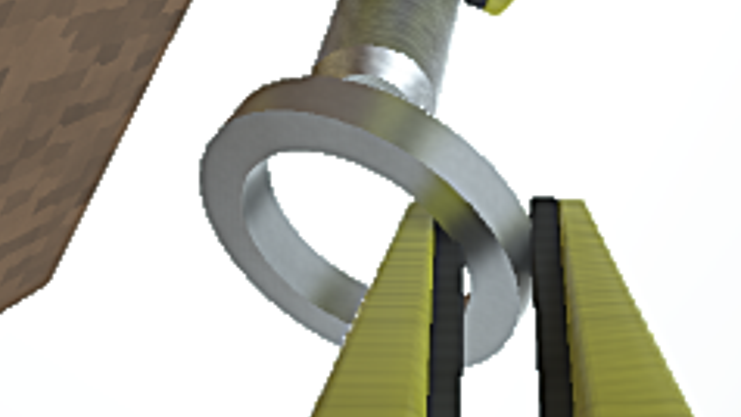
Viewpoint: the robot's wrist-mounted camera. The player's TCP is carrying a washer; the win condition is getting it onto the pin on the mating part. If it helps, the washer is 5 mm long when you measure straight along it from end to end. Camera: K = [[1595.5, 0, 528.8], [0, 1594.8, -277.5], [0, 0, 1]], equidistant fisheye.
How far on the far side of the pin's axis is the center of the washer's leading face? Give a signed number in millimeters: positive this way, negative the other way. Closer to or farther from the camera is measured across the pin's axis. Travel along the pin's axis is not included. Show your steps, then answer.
Leading end at [378, 211], pin at [366, 115]
Gap along the axis ≈ 6.5 mm
Pushed straight on, it lands at [388, 174]
Its miss has a component of 51.2 px away from the camera
Scale that way ≈ 9.0 px/mm
Offset = 51.2 / 9.0 = 5.7 mm
Answer: 5.7
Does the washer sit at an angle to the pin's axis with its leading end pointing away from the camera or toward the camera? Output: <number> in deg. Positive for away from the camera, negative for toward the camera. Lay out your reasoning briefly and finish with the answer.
Leading end at [378, 211]
10 mm back along its center line: [327, 286]
If it were straight, that would be at [363, 274]
The difference has a component of 27.5 px away from the camera
At about 9.14 px/mm, that's 27.5 / 9.14 = 3.0 mm
Its back end leans asin(3.0 / 10) = 17° that way, so its leading end points toward the camera
Answer: -17
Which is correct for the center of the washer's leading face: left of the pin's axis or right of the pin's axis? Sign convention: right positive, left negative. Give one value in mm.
3.4
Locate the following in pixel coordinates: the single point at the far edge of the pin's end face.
[356, 153]
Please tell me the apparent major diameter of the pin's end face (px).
94 px
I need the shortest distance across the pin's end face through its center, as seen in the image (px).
79 px
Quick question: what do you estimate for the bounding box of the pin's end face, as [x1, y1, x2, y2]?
[320, 74, 413, 155]
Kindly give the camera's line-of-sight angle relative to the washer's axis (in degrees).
54 degrees
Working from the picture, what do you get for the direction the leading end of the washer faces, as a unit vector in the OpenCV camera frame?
[0.38, -0.45, 0.80]
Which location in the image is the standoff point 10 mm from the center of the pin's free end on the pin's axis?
[350, 171]
